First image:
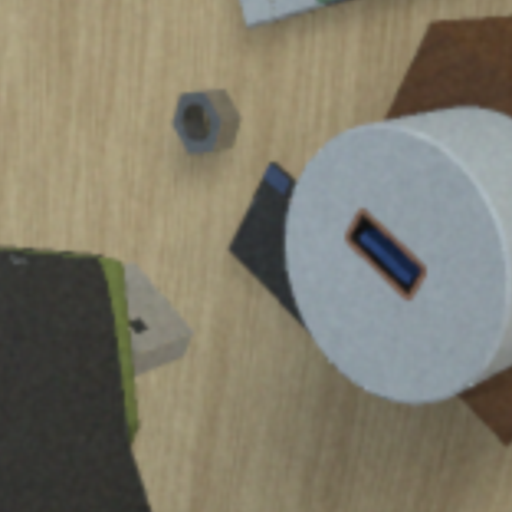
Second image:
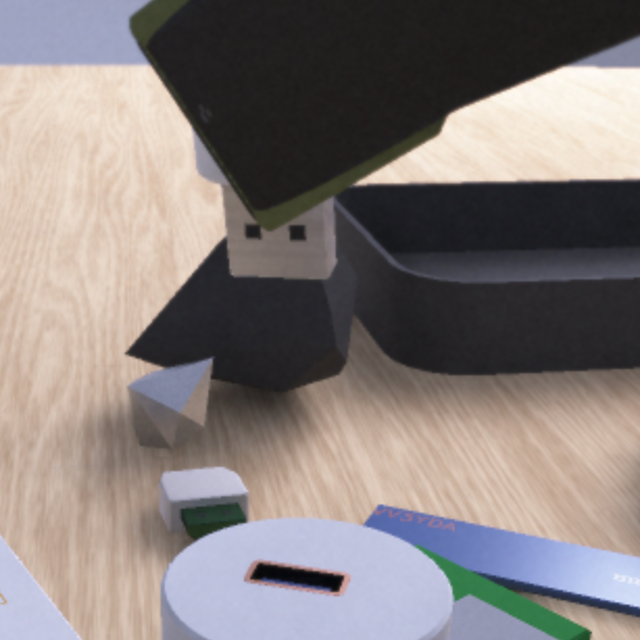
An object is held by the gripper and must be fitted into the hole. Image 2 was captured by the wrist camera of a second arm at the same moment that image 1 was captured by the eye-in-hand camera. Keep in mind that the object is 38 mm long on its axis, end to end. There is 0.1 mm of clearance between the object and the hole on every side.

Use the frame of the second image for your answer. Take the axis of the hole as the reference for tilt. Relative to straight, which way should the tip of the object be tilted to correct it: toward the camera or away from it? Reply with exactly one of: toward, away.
toward
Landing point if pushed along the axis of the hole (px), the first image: (368, 242)
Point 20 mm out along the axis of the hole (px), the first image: (297, 283)
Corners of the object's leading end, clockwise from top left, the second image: (240, 260), (337, 264), (328, 280), (229, 276)
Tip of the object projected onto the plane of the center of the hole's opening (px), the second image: (274, 575)
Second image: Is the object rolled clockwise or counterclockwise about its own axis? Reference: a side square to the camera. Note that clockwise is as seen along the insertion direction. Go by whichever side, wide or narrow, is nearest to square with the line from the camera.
Clockwise
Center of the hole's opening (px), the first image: (385, 253)
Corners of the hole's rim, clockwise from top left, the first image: (362, 212), (423, 270), (408, 296), (348, 238)
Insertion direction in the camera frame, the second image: [-0.02, 0.88, 0.48]
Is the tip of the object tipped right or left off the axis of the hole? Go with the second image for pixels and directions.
Right
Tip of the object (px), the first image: (160, 308)
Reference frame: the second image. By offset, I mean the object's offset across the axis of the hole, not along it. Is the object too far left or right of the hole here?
left
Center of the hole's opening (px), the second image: (297, 577)
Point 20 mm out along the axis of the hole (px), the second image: (302, 441)
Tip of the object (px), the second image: (283, 270)
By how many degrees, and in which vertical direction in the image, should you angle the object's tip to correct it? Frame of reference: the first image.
3° down
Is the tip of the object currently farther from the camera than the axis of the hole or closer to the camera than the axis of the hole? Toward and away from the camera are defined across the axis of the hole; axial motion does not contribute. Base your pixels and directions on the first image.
Farther
